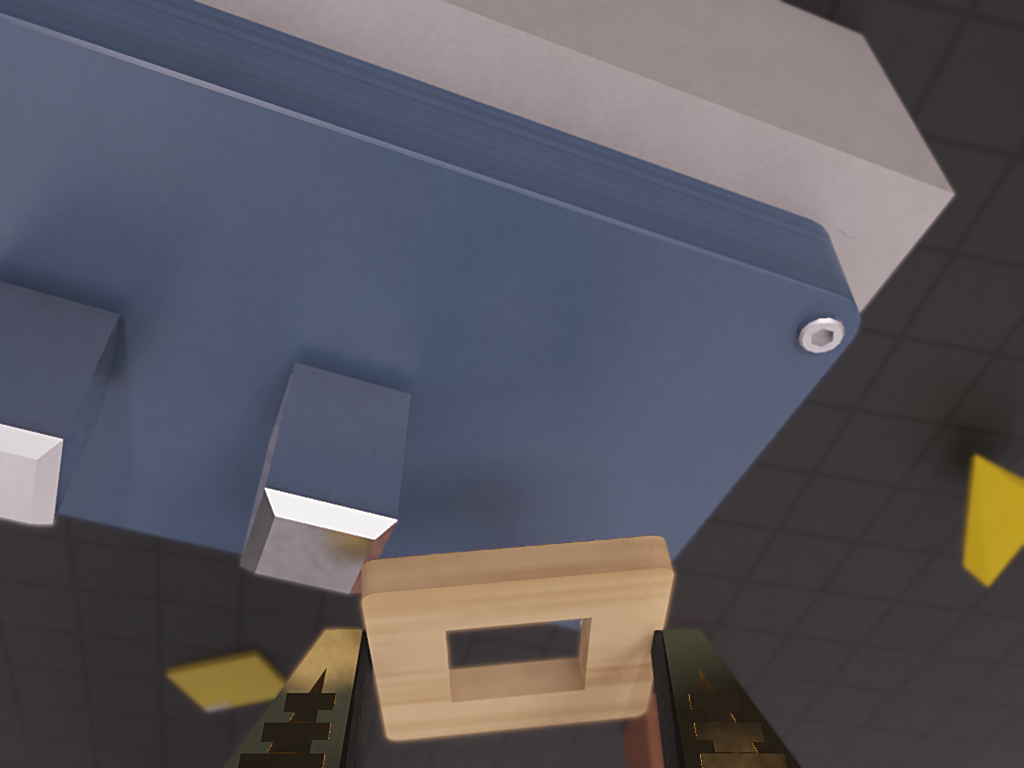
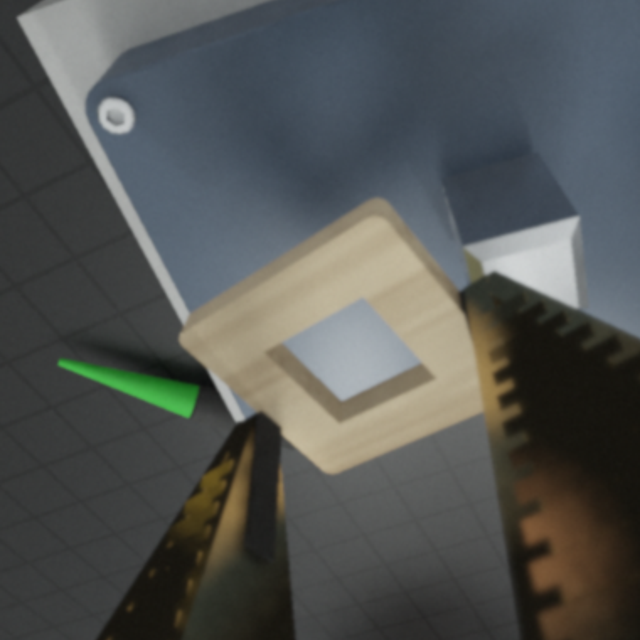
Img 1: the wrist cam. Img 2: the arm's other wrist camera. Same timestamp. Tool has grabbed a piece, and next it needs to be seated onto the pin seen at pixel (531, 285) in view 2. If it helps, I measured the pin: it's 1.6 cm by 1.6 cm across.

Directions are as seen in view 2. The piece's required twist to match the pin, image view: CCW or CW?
CW

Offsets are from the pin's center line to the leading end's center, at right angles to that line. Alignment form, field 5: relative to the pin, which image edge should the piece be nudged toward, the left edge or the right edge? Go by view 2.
Right edge

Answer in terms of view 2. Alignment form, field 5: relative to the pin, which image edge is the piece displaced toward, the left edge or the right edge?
Left edge

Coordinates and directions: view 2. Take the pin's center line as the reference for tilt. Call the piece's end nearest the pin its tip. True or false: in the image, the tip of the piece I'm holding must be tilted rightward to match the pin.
False

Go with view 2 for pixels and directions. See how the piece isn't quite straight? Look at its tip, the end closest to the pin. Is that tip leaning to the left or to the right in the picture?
Right
